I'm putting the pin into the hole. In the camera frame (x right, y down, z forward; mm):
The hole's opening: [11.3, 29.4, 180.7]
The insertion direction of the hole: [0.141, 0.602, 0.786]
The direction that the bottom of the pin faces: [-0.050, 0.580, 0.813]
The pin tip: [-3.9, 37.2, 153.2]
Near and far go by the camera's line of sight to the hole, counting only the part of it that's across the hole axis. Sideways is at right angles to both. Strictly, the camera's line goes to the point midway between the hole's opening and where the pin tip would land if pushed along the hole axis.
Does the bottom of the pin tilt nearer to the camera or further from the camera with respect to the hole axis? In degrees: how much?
further, 5 degrees
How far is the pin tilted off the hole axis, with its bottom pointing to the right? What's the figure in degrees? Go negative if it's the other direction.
-10
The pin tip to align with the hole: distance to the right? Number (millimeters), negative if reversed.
+17.7
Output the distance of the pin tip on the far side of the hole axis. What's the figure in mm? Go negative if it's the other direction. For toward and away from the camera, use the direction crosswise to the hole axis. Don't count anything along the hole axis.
-19.3
